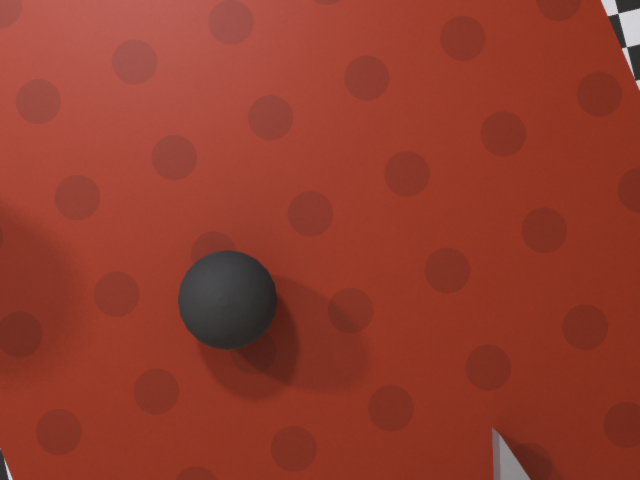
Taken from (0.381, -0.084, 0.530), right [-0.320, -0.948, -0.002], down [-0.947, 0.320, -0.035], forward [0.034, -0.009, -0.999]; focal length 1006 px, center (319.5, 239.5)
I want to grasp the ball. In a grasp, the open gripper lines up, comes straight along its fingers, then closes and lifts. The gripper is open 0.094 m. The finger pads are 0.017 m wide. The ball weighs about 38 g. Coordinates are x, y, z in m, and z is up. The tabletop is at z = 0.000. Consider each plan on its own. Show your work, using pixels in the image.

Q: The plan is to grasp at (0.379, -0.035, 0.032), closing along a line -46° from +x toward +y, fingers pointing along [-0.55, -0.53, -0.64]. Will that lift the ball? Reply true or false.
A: Open fingertips: (186, 395) and (275, 226)
Their height above the table: 0.032 m
Way in: clear.
The fingers overlap it by 0.023 m from their tips.
Width at the pads: 0.048 m
Once gripped, the pads press on it about 5° from head-on.
Weight: about 38 g
Center of mass: (227, 299)
The pads can hold that.
Answer: true

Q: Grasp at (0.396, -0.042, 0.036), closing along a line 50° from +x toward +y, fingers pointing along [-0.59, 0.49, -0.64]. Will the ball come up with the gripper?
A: Open fingertips: (144, 238) and (322, 307)
Their height above the table: 0.036 m
Way in: clear.
The fingers overlap it by 0.007 m from their tips.
They meet a corner or a slope.
That's too steep for friction to hold.
Answer: No.

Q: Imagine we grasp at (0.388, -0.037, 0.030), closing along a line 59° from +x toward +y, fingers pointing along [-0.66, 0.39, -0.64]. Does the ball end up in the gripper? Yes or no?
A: Open fingertips: (135, 270) and (320, 310)
Their height above the table: 0.030 m
Way in: clear.
The fingers overlap it by 0.018 m from their tips.
Width at the pads: 0.046 m
Once gripped, the pads press on it about 20° from head-on.
Weight: about 38 g
Center of mass: (227, 299)
The pads can hold that.
Answer: Yes

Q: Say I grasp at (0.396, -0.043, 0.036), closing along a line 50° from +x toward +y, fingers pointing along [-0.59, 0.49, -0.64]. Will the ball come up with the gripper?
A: Open fingertips: (144, 238) and (323, 307)
Their height above the table: 0.036 m
Way in: clear.
The fingers overlap it by 0.007 m from their tips.
They meet a corner or a slope.
That's too steep for friction to hold.
Answer: No

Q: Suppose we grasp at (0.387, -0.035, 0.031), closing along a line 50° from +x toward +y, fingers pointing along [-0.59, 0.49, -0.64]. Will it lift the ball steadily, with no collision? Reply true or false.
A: Open fingertips: (136, 259) and (312, 328)
Their height above the table: 0.031 m
Way in: clear.
The fingers overlap it by 0.019 m from their tips.
Width at the pads: 0.046 m
Once gripped, the pads press on it about 15° from head-on.
Weight: about 38 g
Center of mass: (227, 299)
The pads can hold that.
Answer: true

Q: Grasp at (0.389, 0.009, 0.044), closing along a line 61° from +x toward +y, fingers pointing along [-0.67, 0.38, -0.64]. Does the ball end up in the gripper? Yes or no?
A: Open fingertips: (38, 303) and (229, 339)
Their height above the table: 0.044 m
Way in: a finger hits the ball at (236, 303).
Answer: No

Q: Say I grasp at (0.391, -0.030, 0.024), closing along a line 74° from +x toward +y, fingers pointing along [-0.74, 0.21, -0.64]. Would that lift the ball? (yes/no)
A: Open fingertips: (121, 294) and (308, 284)
Their height above the table: 0.024 m
Way in: clear.
The fingers overlap it by 0.021 m from their tips.
Width at the pads: 0.048 m
Once gripped, the pads press on it about 10° from head-on.
Weight: about 38 g
Center of mass: (227, 299)
The pads can hold that.
Answer: yes
